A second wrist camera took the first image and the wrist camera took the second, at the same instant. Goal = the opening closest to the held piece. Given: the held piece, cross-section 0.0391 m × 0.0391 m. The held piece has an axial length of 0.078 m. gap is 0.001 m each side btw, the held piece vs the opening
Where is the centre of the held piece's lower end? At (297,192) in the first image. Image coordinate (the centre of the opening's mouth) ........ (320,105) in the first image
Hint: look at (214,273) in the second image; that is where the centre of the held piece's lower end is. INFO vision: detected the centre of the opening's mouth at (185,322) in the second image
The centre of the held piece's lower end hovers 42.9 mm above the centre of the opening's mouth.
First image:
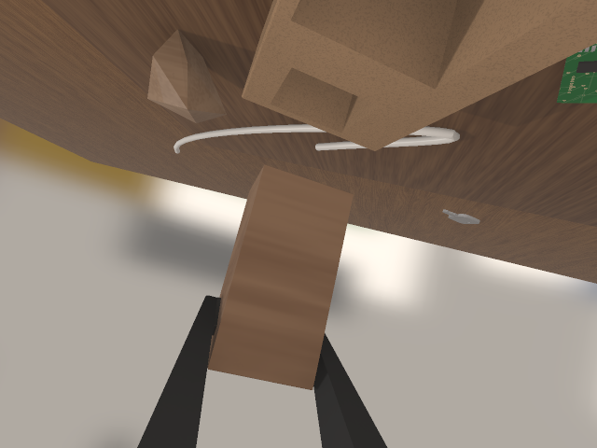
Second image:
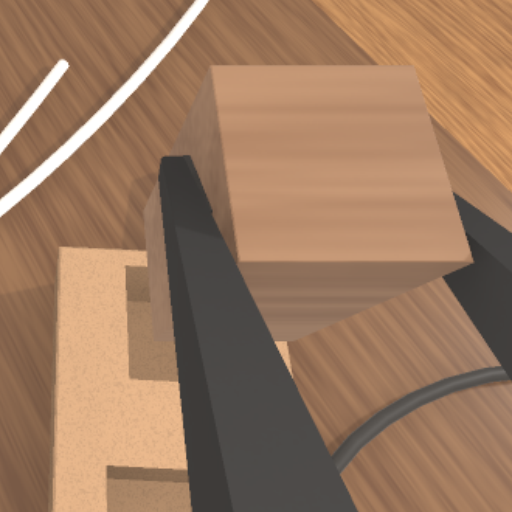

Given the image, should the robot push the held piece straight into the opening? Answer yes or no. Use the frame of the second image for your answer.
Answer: No. Tilt the held piece's rear end 7 deg up in the image, pivoting on its tip. Twist it 3 deg clockwise, as seen from its rear end. Move the held piece 0.001 m right. Then slide it straight in.
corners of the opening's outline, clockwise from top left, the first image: (291,67), (379,106), (341,133), (269,103)
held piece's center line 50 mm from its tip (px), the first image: (270,300)
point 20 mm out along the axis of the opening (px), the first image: (309,144)
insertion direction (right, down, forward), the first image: [0.27, -0.95, 0.13]
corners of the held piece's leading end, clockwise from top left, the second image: (143,211), (270,211), (292,341), (153,341)
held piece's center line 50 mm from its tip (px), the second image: (275,212)
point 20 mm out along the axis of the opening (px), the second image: (199,302)
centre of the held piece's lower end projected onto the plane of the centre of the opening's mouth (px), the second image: (182,320)
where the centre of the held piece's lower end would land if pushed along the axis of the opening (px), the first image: (321,106)
